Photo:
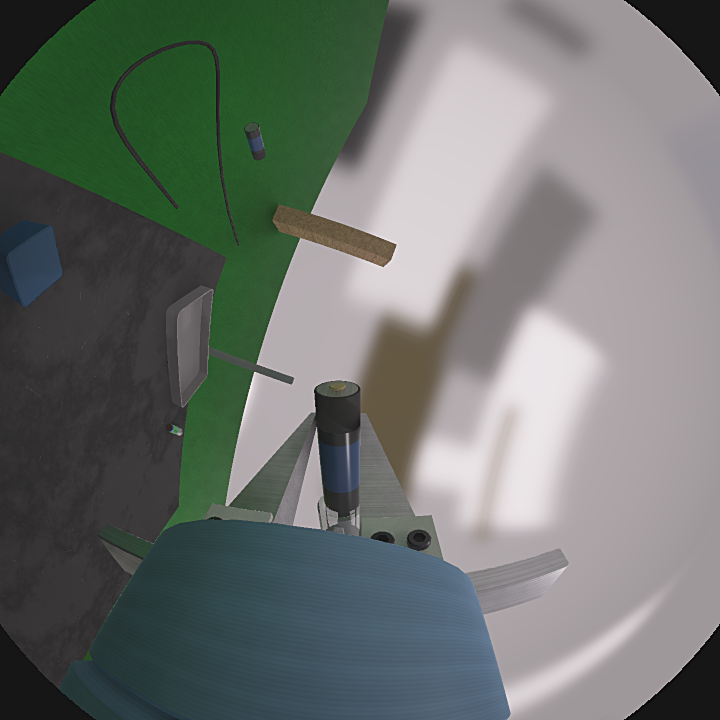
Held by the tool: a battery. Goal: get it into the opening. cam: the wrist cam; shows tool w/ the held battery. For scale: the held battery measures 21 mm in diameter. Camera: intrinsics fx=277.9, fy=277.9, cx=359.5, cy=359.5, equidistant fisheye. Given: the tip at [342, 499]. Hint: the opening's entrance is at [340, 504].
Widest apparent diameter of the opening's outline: 31 px
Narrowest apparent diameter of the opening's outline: 22 px
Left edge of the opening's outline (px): [325, 505]
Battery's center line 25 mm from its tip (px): [340, 467]
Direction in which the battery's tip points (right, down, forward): [0.00, 0.96, 0.29]
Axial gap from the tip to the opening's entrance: 28.2 mm
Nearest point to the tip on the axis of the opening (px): [338, 474]
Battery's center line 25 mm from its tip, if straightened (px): [340, 467]
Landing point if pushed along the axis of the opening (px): [344, 529]

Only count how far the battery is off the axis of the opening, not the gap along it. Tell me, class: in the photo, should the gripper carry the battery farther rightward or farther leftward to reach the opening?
It should carry it farther leftward.

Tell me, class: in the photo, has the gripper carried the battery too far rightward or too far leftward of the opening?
It has carried it too far rightward.

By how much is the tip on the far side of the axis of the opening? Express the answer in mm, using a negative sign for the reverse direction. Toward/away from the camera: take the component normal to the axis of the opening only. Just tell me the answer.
-23.1
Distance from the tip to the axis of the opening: 23.1 mm
